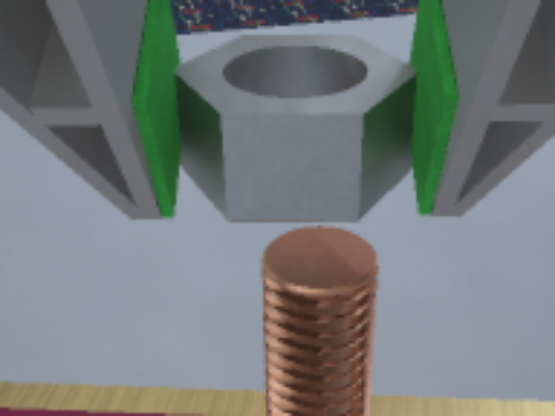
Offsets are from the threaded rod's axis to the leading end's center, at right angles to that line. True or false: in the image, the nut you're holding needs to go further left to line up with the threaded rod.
False
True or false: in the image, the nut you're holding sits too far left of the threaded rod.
True
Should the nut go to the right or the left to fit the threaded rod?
It should go to the right.
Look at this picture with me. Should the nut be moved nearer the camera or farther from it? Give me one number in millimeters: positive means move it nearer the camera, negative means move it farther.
+1.8 mm
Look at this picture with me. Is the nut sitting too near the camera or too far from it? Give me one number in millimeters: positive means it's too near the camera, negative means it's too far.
-1.8 mm
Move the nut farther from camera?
No
